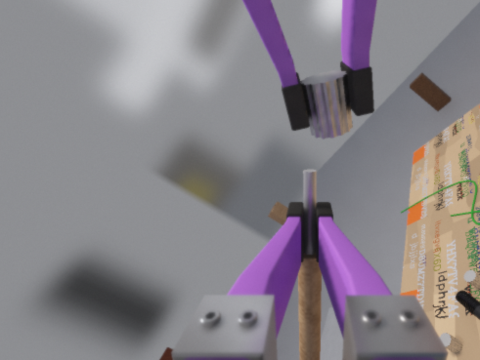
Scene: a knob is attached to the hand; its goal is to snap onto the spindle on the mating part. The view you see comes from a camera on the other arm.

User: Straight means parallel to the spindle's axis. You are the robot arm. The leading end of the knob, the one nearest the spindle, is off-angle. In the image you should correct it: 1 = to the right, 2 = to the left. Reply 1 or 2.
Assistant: 2

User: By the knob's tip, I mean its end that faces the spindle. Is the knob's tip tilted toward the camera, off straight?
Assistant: No.

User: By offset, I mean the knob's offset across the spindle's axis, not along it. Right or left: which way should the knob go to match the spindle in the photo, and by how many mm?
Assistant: Left, 10.1 mm

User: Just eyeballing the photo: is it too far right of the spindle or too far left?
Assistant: It's too far right.

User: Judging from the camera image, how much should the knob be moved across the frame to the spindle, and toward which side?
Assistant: 10.1 mm toward the left
